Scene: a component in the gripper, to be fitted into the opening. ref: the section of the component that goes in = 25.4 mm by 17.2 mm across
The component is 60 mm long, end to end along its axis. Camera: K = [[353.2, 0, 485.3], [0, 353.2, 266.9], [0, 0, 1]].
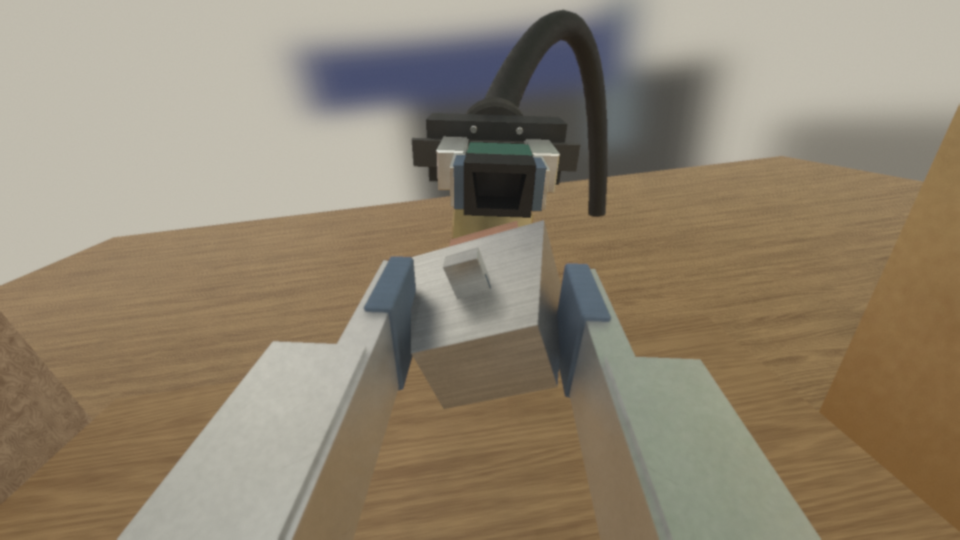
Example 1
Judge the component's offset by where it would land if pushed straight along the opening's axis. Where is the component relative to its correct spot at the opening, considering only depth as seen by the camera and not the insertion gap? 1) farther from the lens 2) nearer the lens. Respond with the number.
2

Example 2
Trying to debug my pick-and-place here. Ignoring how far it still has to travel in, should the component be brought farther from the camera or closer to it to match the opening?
Farther

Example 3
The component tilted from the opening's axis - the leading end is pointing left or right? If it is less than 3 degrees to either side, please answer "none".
none

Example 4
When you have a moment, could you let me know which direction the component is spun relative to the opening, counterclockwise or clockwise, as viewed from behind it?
Counterclockwise
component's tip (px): [490, 249]
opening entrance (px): [498, 191]
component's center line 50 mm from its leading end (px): [487, 340]
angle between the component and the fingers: 0 degrees
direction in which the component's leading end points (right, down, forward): [0.03, -0.51, 0.86]
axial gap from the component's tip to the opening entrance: 69 mm
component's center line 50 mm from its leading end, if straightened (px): [487, 340]
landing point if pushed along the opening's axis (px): [492, 189]
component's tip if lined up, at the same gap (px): [499, 251]
